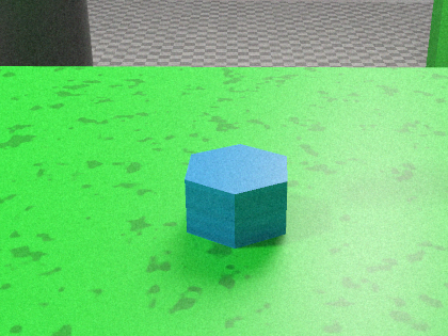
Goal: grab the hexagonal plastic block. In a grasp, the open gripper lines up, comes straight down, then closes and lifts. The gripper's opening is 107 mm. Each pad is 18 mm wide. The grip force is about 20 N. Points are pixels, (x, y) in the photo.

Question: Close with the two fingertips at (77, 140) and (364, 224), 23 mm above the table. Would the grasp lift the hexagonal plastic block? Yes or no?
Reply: No
